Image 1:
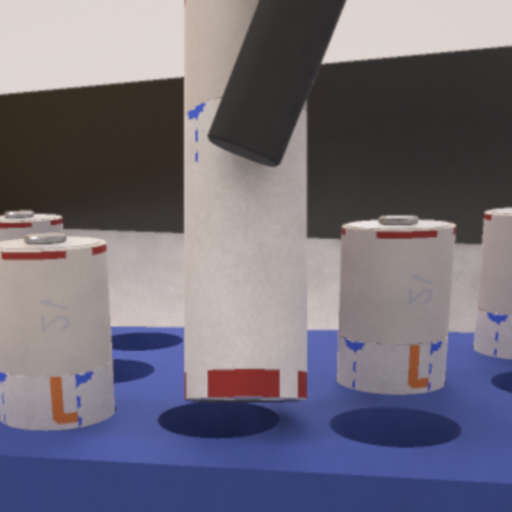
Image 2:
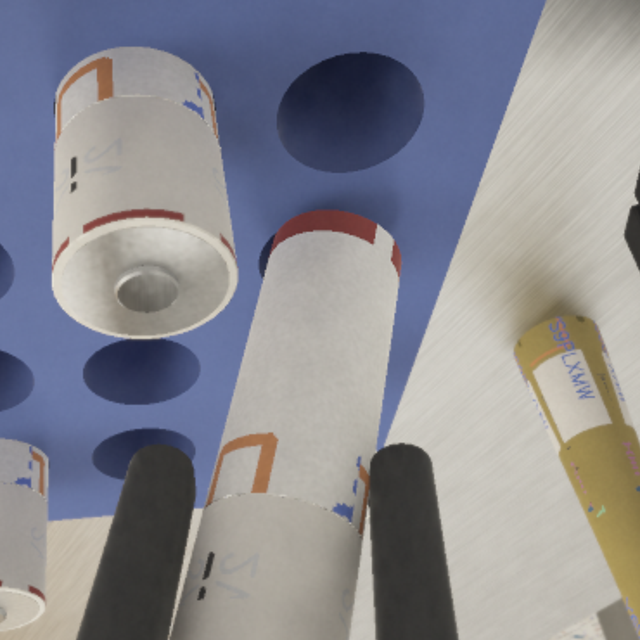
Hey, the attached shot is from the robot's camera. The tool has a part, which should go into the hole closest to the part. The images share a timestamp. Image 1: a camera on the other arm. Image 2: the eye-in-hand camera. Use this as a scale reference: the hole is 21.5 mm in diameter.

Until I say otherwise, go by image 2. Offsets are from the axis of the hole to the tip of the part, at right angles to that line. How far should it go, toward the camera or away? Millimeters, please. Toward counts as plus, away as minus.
-4.3 mm
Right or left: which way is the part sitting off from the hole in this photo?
right
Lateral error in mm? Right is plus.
2.6 mm
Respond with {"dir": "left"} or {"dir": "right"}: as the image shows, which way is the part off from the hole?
{"dir": "right"}
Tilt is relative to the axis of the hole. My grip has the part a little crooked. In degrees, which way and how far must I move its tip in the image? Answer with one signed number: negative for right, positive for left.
18°
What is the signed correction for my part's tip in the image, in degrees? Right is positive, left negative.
-18°
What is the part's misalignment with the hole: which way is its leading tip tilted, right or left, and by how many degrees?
Right, 18 degrees
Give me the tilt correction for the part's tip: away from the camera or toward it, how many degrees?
Toward the camera, 3°
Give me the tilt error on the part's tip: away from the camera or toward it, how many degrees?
Away from the camera, 3°
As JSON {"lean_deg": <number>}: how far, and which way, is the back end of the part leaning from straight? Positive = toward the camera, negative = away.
{"lean_deg": 3}
